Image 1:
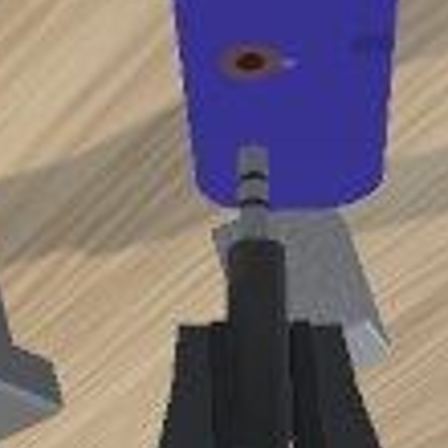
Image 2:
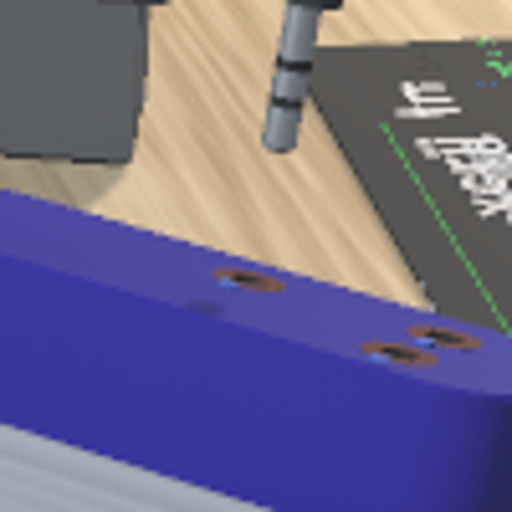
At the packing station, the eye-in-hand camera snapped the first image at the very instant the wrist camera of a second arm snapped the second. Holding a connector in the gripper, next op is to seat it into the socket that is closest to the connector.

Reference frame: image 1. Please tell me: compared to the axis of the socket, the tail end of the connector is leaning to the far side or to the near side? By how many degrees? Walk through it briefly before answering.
If it were straight, the connector would be seen about 59° from end-on
It's seen about 59° from end-on
Its tail end leans 59 - 59 = 0°
Answer: 0°

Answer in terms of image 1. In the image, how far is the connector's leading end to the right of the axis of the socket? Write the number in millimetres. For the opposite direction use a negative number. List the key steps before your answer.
Tip at [252, 149], socket at [250, 61]
Gap along the axis ≈ 12.8 mm
Pushed straight in, it lands at [250, 59]
Its miss has a component of 0.1 px right
Scale that way ≈ 8.08 px/mm
Offset = 0.1 / 8.08 = 0.0 mm
Answer: 0.0
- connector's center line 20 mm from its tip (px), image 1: [256, 297]
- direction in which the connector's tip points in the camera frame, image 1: [0.00, -0.92, 0.40]
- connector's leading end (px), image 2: [277, 150]
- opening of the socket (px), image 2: [249, 280]
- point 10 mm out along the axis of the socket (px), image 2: [268, 178]
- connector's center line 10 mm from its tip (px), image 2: [297, 44]
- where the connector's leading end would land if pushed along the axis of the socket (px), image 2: [253, 281]
